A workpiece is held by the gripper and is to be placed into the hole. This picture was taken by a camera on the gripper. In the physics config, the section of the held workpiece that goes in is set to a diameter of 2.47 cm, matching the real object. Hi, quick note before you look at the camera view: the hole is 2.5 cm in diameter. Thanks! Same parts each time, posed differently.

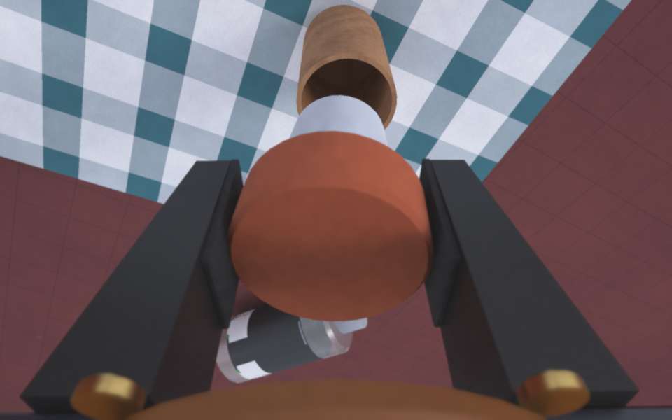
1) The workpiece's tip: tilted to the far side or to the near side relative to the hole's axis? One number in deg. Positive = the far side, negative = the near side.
0

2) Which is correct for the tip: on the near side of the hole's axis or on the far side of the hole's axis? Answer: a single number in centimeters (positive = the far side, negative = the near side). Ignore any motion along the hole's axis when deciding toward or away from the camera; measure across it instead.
-0.1

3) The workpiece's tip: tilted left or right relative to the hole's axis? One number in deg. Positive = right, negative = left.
3
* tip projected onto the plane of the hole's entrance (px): (337, 100)
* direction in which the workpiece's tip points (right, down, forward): [0.05, -0.65, 0.76]

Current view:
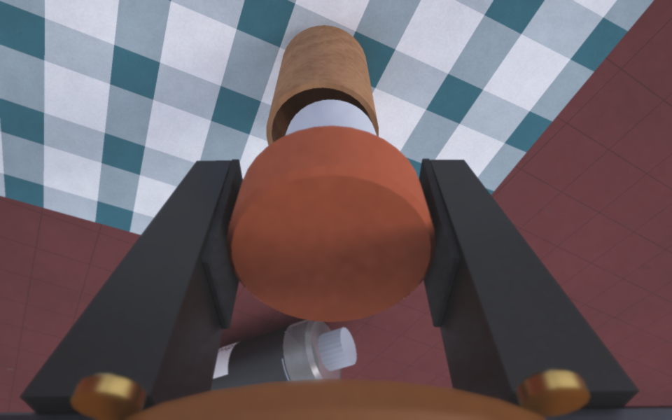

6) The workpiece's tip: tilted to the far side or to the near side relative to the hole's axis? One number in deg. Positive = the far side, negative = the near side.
2

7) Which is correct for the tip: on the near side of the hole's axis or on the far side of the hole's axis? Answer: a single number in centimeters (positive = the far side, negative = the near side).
0.0

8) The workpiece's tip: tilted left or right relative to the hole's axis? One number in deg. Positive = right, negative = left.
0
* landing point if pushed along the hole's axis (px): (331, 136)
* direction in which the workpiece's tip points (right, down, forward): [-0.01, -0.60, 0.80]

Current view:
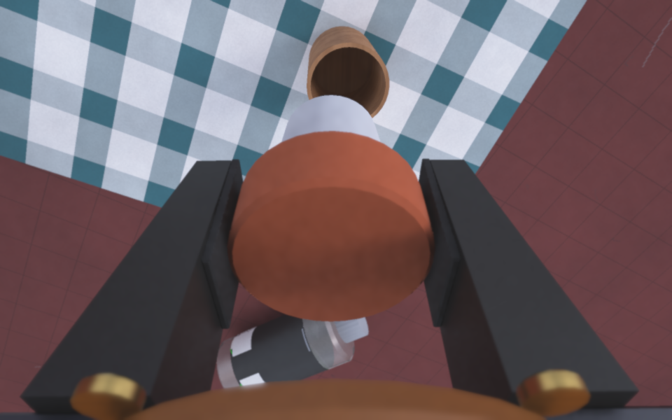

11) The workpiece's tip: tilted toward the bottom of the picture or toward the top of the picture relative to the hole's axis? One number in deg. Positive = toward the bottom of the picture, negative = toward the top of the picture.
-11

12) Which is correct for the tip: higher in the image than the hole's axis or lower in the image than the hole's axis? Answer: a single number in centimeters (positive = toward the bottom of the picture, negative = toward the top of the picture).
0.1

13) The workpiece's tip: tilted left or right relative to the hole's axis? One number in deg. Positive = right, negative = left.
2
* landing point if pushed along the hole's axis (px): (326, 89)
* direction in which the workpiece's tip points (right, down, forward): [-0.01, -0.65, 0.76]

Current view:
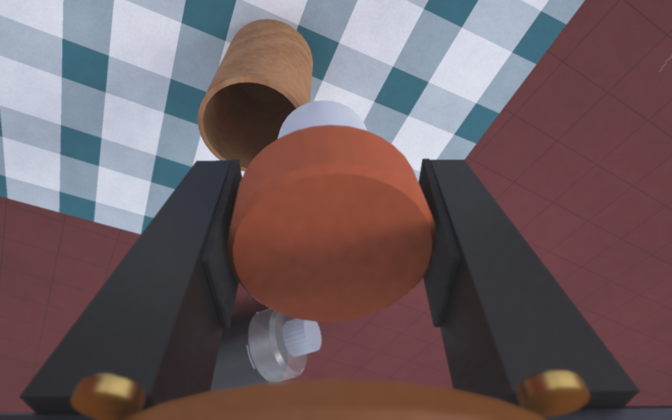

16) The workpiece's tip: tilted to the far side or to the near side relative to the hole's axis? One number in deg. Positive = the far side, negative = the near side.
5

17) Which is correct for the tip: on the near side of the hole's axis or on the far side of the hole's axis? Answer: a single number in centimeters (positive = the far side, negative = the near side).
-0.4

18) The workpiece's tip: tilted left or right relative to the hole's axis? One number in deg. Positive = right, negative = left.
-2
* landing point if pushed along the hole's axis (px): (323, 128)
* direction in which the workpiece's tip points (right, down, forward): [-0.07, -0.59, 0.80]

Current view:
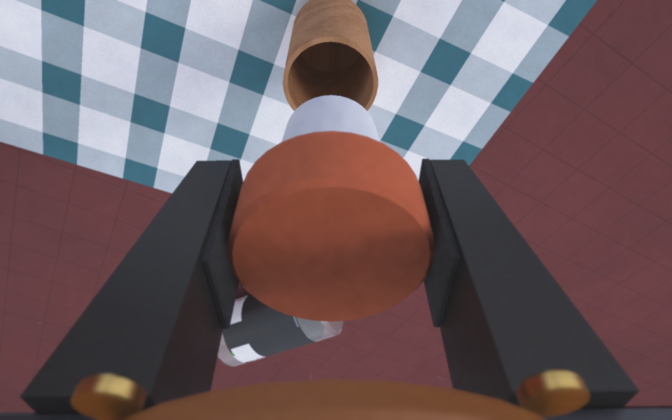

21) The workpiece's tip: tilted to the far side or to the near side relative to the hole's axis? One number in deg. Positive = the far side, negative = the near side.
0

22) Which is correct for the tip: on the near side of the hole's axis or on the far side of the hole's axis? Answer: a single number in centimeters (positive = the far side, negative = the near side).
0.0

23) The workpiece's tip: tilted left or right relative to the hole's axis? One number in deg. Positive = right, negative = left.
0
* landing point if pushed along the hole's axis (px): (330, 85)
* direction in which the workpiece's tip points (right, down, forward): [-0.01, -0.65, 0.76]

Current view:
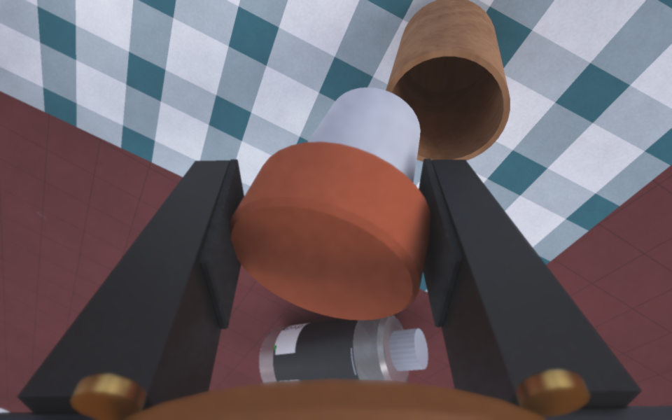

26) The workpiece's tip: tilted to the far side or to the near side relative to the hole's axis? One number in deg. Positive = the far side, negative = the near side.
-10

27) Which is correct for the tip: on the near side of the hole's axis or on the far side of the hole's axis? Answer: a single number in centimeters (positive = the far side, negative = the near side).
0.5

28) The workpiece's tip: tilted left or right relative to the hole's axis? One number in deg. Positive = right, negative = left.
4
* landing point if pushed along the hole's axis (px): (374, 123)
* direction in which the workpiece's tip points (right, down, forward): [0.29, -0.73, 0.62]

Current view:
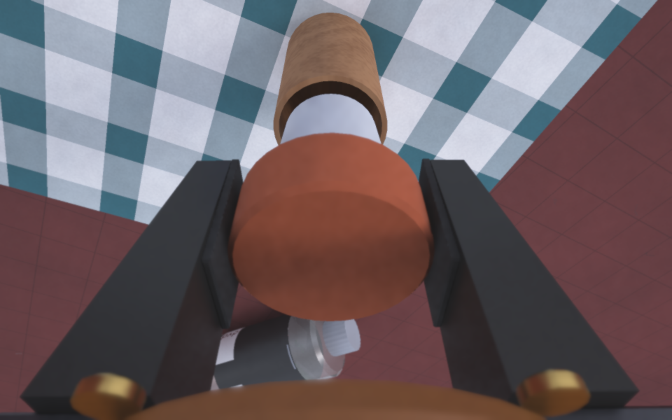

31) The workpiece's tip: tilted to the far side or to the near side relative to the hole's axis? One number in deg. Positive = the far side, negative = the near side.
0

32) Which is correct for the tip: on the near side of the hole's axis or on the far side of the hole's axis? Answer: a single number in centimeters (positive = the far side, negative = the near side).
0.0

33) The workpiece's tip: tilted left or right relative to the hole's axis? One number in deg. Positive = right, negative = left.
0
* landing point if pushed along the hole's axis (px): (330, 129)
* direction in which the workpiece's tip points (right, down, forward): [-0.01, -0.67, 0.74]

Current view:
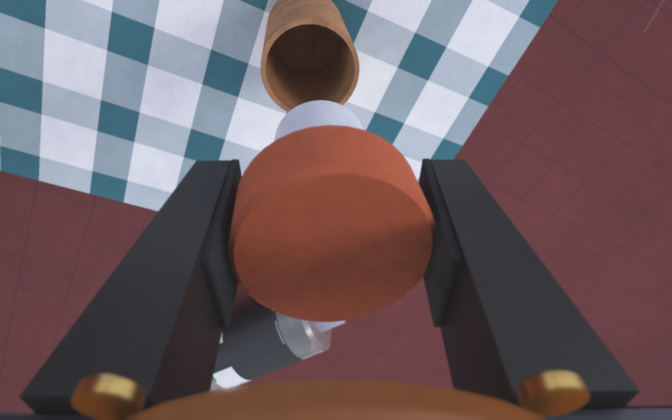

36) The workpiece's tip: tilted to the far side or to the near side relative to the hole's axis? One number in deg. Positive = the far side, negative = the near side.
0

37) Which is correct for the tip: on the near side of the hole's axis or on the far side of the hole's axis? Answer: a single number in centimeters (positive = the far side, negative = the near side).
0.8

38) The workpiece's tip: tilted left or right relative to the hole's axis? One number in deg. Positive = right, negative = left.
0
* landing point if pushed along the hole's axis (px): (314, 99)
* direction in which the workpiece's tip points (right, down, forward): [-0.09, -0.60, 0.80]
